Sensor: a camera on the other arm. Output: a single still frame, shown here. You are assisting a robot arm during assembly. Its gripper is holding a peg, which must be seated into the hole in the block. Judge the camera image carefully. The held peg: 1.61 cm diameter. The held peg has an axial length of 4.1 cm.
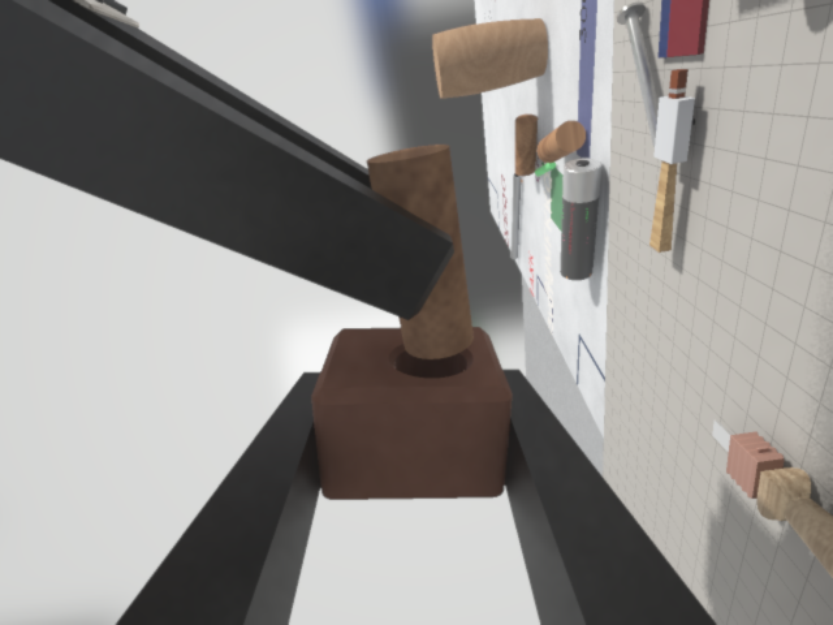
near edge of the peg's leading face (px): [439, 358]
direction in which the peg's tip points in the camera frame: [0.16, 0.89, 0.43]
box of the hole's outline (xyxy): [394, 341, 467, 375]
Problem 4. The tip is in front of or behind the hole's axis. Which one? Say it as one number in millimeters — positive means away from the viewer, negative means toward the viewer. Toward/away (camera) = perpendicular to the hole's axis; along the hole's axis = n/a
1.2
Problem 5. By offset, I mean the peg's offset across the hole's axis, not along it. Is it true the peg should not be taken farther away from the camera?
Yes
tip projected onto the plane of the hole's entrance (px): [438, 354]
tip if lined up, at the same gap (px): [431, 342]
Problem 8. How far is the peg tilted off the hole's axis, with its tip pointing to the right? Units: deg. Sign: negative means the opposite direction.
9
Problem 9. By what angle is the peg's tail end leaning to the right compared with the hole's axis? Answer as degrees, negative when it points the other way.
-9
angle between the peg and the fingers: 52 deg
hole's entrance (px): [430, 357]
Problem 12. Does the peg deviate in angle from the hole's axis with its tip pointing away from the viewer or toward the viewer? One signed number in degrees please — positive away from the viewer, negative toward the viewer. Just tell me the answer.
5
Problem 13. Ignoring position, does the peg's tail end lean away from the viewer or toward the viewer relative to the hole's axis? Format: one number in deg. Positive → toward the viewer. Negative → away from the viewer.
5
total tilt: 10 deg
